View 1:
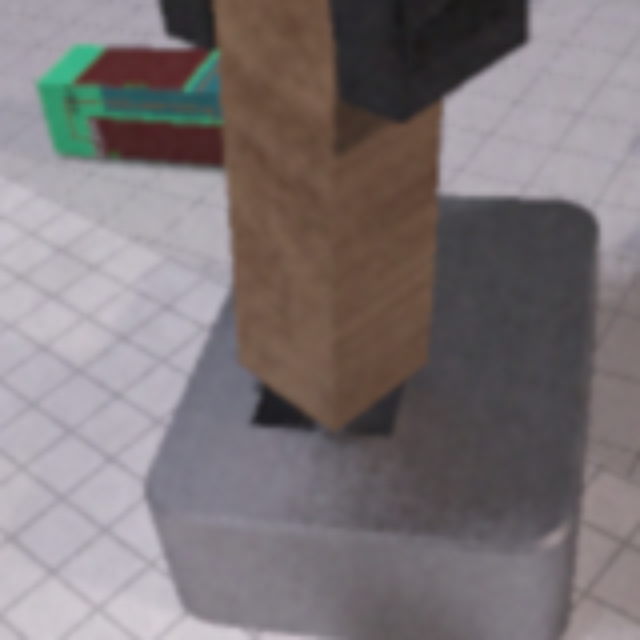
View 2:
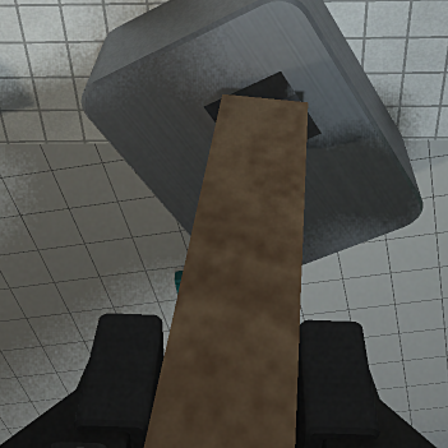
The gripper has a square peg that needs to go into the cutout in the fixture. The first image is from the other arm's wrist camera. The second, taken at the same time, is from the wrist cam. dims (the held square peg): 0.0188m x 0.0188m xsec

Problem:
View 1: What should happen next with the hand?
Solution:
Swing the square peg's tail end 6.0° left and 2.1° to the far side, pivoting on its tip. Twist it 31.9° counterclockwise, as seen from its tail end. Then push it straight in.
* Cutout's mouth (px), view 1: [335, 381]
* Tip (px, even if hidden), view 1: [333, 368]
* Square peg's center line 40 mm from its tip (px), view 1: [332, 126]
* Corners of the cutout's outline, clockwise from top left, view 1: [284, 331], [416, 339], [391, 437], [249, 426]
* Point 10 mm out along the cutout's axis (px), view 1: [327, 328]
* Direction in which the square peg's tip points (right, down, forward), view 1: [0.02, 0.80, 0.60]
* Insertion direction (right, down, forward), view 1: [0.13, 0.81, 0.57]
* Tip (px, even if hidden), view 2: [263, 127]
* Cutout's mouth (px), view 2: [263, 120]
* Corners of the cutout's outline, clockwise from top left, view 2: [203, 106], [280, 71], [321, 133], [247, 165]
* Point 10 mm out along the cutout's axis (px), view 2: [263, 149]
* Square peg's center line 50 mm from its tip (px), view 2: [235, 346]
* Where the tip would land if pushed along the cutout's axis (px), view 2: [263, 120]
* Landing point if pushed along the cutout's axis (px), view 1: [335, 381]
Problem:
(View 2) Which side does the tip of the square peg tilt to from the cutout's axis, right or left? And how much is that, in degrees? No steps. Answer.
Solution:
Right, 5.6°
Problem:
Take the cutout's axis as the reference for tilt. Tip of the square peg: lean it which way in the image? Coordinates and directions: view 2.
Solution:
Left
